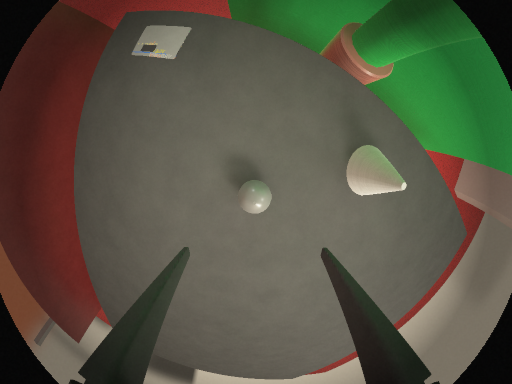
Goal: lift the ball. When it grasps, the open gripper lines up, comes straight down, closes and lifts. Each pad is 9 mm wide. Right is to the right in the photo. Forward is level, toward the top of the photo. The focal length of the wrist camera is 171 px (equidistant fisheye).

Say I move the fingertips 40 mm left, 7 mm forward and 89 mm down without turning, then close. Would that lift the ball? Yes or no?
No

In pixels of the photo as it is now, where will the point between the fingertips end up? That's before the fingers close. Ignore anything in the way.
[220, 197]

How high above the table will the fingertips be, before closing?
25 mm

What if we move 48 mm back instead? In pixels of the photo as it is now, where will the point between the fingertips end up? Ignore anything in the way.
[255, 297]

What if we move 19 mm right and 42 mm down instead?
[277, 223]

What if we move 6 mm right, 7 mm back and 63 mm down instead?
[261, 219]

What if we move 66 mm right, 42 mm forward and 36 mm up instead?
[396, 218]

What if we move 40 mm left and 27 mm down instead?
[206, 231]

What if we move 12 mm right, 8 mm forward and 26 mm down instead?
[271, 225]

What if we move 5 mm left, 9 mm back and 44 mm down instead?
[250, 231]

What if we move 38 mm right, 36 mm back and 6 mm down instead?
[302, 280]
